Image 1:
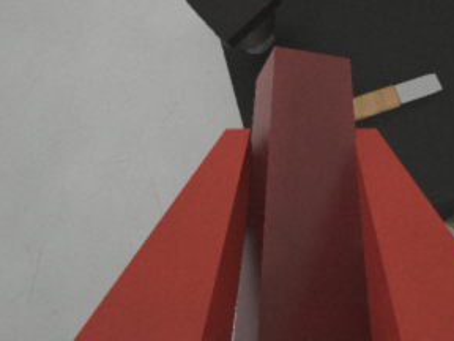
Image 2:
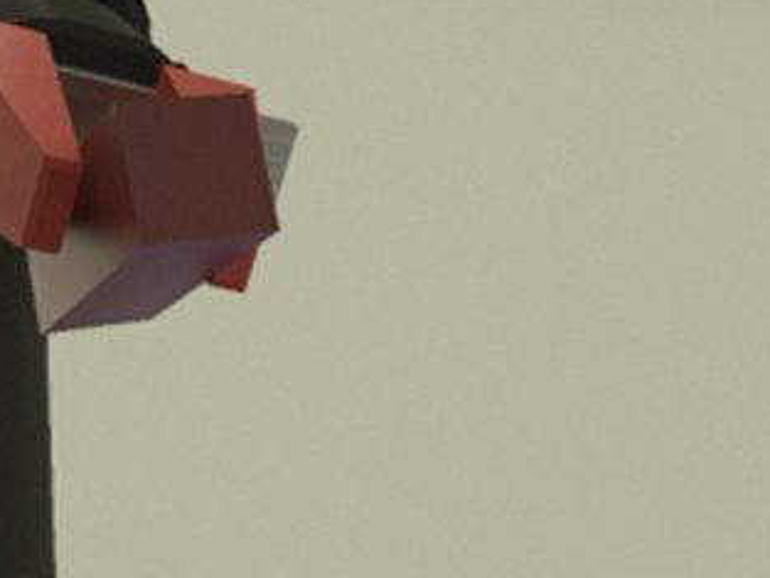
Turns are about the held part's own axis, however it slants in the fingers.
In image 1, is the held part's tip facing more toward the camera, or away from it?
away
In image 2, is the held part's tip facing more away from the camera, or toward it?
toward
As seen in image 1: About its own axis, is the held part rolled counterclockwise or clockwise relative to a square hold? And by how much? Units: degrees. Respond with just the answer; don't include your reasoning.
clockwise, 18 deg
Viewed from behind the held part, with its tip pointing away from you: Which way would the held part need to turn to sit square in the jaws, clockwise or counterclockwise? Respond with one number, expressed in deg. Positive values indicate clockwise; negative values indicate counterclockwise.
-18
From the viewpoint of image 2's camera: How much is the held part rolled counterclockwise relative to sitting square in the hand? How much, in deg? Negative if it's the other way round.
18
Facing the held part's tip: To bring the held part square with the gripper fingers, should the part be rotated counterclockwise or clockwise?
clockwise
